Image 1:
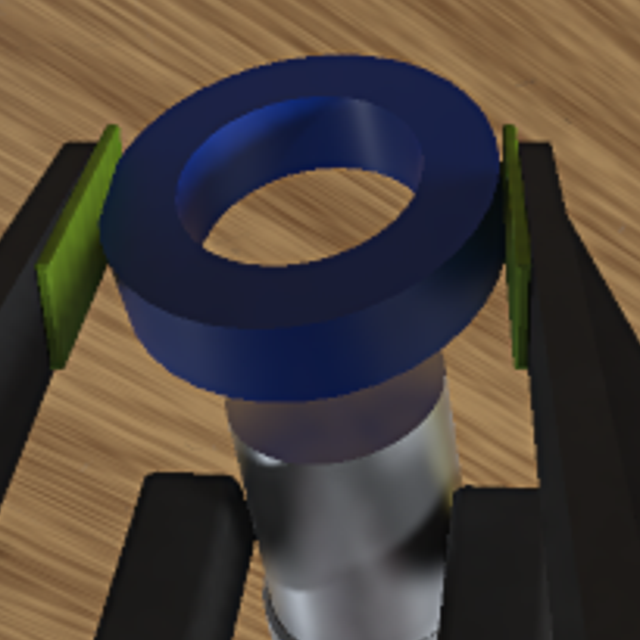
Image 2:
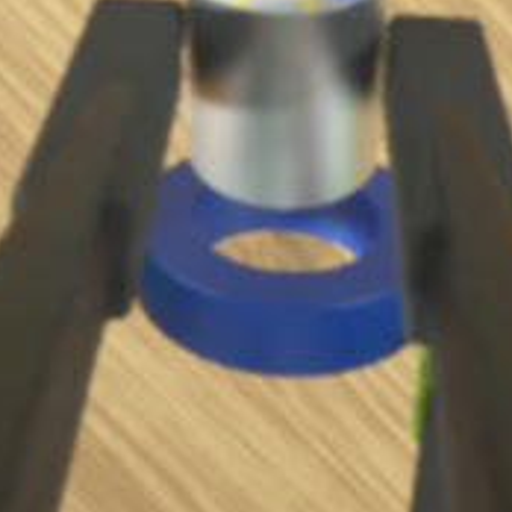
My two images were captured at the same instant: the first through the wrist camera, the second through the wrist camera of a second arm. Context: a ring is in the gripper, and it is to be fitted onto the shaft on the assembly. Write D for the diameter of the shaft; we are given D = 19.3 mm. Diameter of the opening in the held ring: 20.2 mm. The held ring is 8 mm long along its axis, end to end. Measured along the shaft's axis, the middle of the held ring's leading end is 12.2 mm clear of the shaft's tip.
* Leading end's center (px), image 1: (316, 248)
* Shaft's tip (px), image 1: (335, 382)
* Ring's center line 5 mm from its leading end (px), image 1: (306, 204)
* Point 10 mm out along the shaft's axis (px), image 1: (317, 289)
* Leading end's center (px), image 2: (286, 216)
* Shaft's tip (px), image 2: (283, 144)
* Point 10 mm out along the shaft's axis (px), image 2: (281, 218)
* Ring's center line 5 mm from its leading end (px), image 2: (284, 256)
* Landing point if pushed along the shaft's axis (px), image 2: (288, 127)
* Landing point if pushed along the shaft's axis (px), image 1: (337, 360)
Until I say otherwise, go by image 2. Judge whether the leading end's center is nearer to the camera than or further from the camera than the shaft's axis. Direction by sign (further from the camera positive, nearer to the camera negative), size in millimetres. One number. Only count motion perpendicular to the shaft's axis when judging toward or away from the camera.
2.8
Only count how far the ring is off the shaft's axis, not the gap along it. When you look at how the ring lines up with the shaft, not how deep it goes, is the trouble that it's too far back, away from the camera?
Yes
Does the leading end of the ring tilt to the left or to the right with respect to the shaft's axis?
Right
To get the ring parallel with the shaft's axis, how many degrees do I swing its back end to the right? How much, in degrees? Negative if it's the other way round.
1.6
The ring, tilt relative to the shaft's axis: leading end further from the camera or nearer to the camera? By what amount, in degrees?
9.4 degrees further
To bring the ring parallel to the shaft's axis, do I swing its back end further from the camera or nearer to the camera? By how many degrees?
9.4 degrees further
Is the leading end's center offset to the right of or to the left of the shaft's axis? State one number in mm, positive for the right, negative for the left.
0.5
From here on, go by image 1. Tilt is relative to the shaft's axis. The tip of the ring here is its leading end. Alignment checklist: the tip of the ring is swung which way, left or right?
right
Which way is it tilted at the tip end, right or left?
right
